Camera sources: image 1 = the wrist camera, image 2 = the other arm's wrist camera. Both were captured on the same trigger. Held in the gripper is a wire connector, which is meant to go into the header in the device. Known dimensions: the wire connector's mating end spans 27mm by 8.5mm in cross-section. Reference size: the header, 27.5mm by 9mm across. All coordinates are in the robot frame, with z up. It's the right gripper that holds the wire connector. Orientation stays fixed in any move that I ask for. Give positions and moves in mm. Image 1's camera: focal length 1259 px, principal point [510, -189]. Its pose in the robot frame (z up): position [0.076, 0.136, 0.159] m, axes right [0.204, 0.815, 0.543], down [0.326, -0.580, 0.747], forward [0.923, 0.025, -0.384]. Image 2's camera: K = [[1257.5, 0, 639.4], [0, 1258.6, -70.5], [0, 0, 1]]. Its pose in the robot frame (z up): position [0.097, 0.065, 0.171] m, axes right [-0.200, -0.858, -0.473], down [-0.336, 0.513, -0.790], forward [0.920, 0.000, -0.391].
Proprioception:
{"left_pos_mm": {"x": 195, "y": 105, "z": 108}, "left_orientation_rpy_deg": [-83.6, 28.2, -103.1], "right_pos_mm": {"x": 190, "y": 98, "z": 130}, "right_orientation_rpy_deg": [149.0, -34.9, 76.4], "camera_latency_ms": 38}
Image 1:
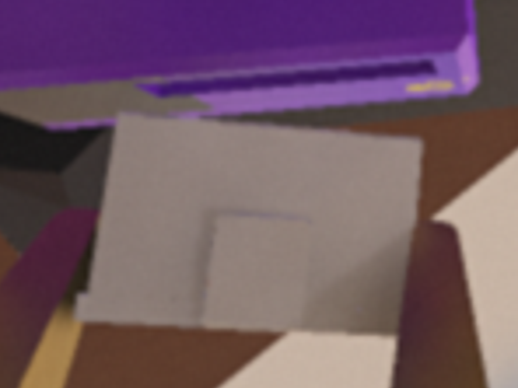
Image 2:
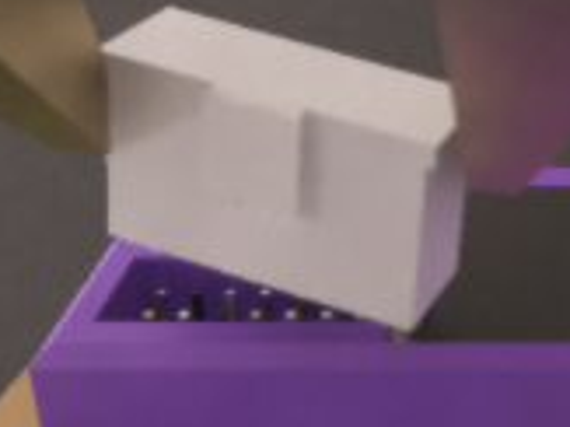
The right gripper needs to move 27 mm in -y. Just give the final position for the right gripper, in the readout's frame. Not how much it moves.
{"x": 190, "y": 71, "z": 130}
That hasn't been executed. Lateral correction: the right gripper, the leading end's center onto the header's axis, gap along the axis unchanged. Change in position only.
{"x": 3, "y": 1, "z": 1}
